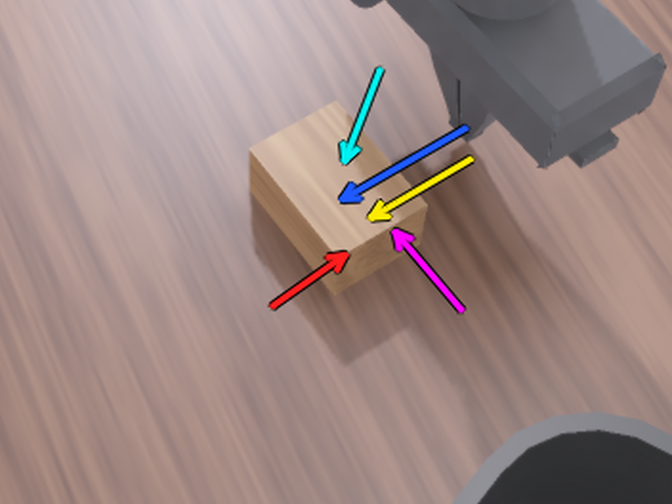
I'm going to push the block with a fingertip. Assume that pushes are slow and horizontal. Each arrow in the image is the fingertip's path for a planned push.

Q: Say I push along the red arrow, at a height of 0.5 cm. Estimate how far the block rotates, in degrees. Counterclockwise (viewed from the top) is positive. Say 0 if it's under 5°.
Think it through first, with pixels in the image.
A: The push goes from (272, 305) to (345, 255).
In the image, it goes mostly right.
The center of mass is at (335, 196). Projected to the push's height, it's at (334, 209).
The push's line passes below the center of mass.
Pushing right, below the center of mass, turns it counterclockwise.
Answer: 13
